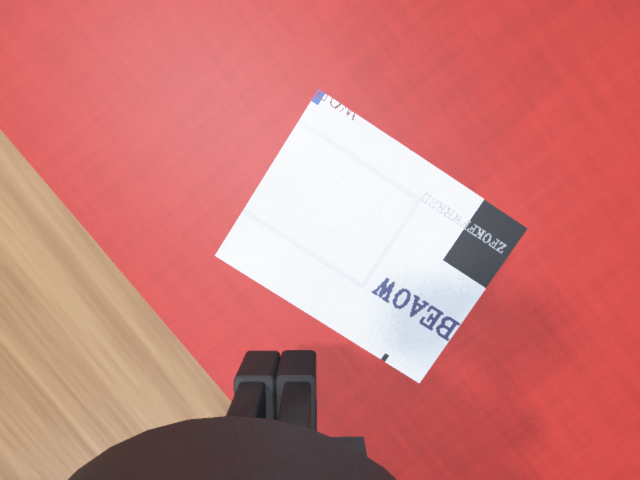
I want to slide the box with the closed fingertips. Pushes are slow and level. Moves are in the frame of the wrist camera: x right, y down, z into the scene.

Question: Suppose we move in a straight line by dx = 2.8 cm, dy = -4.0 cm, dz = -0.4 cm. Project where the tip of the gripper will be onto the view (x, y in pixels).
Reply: (375, 260)

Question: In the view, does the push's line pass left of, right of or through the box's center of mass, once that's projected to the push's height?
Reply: Right of it

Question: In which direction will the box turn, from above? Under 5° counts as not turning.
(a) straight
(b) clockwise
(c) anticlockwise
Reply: c
